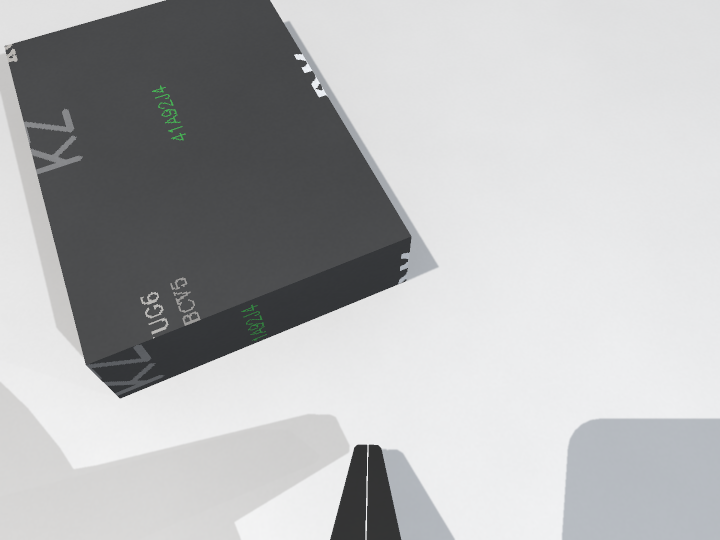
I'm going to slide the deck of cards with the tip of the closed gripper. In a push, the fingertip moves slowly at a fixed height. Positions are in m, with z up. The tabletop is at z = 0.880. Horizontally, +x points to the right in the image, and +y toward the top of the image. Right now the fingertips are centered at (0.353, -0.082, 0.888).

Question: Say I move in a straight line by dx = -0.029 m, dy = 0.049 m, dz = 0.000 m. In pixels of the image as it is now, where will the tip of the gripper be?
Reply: (236, 232)

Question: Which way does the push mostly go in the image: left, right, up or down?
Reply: up

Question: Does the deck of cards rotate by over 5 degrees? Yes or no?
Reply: No

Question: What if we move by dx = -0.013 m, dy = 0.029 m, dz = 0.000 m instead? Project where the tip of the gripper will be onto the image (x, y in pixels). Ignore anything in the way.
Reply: (303, 314)

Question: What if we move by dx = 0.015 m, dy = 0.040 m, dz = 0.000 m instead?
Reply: (436, 266)

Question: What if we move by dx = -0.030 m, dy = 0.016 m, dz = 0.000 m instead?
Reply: (217, 371)
